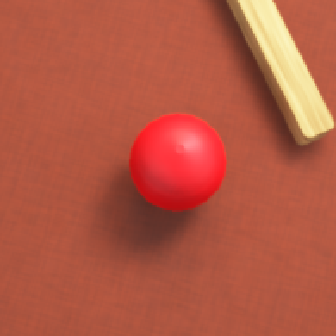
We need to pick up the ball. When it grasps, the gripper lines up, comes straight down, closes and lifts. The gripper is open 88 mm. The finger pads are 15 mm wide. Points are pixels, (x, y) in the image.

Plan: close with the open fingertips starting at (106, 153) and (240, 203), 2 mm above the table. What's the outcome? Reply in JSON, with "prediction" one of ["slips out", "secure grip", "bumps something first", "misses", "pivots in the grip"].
{"prediction": "secure grip"}
